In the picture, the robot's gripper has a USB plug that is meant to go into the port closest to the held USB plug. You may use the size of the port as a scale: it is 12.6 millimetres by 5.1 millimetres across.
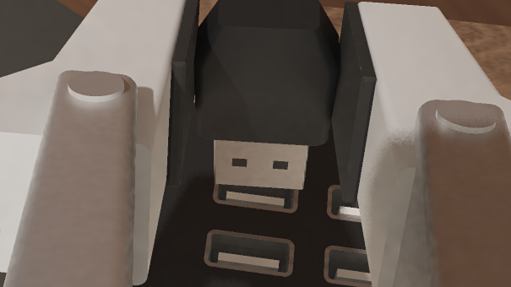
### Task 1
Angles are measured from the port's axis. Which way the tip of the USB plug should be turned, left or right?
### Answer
It should be turned to the left.
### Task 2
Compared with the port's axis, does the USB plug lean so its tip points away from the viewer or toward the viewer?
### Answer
toward
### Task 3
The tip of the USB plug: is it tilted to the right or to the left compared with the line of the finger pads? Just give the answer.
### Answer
right
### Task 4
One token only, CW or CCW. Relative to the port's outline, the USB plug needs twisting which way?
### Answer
CW
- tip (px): (259, 173)
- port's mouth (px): (249, 252)
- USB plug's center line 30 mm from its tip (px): (268, 21)
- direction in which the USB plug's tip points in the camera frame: [0.05, 0.64, 0.77]
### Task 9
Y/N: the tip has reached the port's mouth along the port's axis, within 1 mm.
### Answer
no
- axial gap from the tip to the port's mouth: 24 mm
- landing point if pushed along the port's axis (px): (248, 252)
